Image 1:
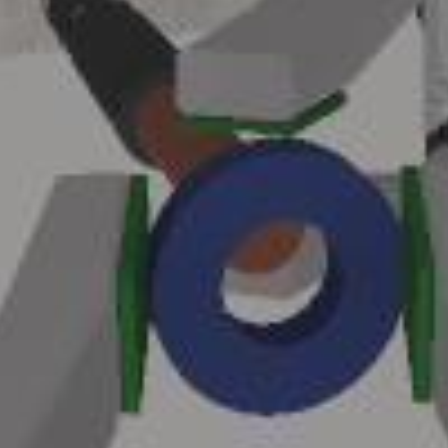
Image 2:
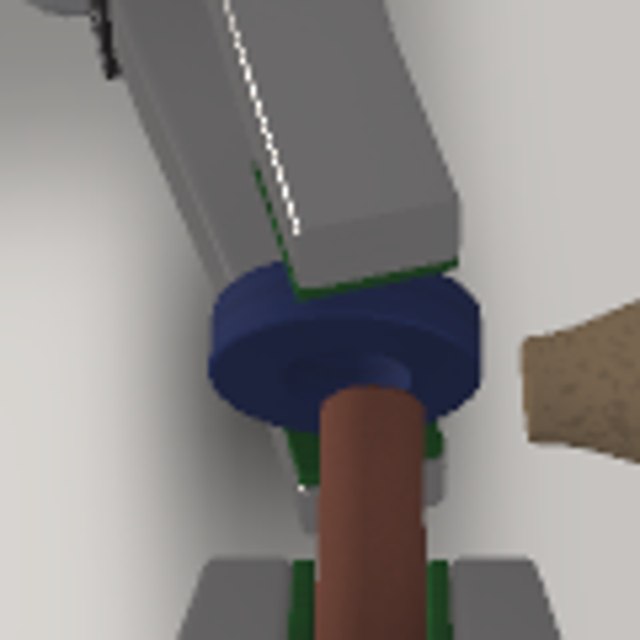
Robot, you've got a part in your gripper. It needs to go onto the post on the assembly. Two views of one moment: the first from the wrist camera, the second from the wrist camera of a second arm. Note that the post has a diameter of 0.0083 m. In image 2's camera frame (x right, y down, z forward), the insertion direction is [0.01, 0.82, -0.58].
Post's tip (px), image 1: (260, 230)
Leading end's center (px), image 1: (268, 263)
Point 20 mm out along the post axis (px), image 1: (321, 307)
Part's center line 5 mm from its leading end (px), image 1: (282, 281)
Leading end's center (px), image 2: (345, 379)
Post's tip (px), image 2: (373, 404)
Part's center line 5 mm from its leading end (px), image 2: (347, 324)
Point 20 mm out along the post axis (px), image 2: (376, 191)
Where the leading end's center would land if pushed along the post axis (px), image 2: (345, 403)
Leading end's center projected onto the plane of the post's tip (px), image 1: (263, 255)

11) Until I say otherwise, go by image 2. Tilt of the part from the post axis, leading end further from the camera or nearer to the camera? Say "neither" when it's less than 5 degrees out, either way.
neither

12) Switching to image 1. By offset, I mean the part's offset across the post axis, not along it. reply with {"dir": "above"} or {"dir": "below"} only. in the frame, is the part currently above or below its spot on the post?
{"dir": "below"}

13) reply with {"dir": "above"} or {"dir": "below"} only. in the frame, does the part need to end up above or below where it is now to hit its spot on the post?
{"dir": "above"}
